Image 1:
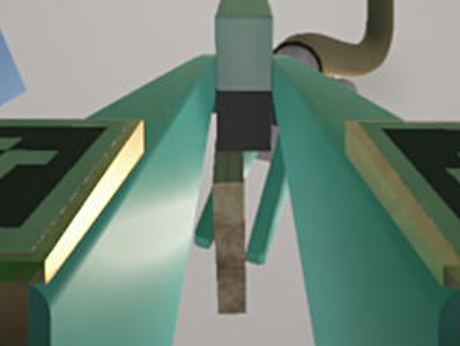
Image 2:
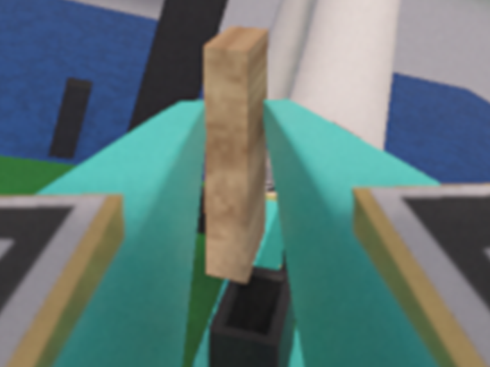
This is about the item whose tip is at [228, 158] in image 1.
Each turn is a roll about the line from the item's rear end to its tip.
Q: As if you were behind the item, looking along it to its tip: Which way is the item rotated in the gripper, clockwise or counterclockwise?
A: Clockwise
